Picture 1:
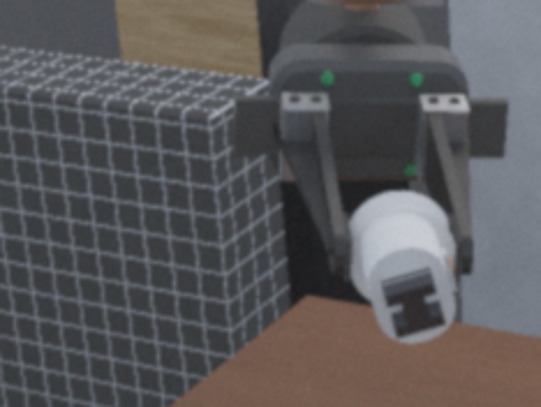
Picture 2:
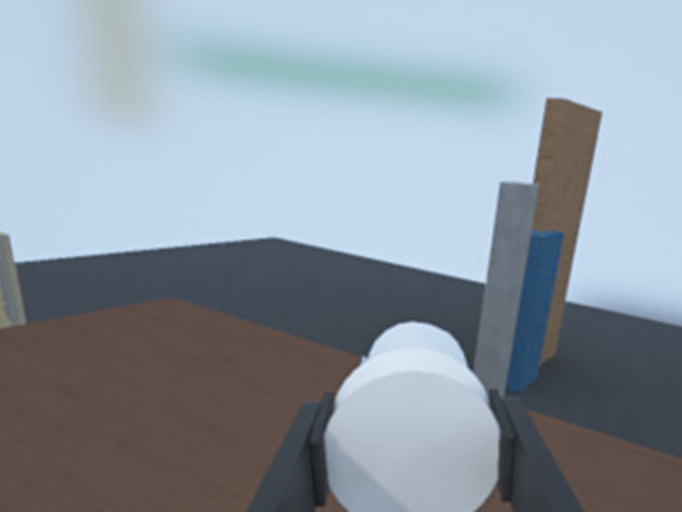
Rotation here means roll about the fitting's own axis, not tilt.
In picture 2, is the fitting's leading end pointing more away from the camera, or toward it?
away
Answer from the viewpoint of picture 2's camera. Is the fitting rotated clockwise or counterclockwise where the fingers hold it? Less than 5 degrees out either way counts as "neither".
clockwise
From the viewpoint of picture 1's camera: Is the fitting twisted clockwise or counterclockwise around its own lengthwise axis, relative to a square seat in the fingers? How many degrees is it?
counterclockwise, 18 degrees
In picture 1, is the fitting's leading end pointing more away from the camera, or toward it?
toward
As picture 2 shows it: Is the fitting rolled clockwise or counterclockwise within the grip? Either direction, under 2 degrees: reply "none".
clockwise
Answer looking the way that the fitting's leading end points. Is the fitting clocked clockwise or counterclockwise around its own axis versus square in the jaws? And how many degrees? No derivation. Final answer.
clockwise, 18 degrees
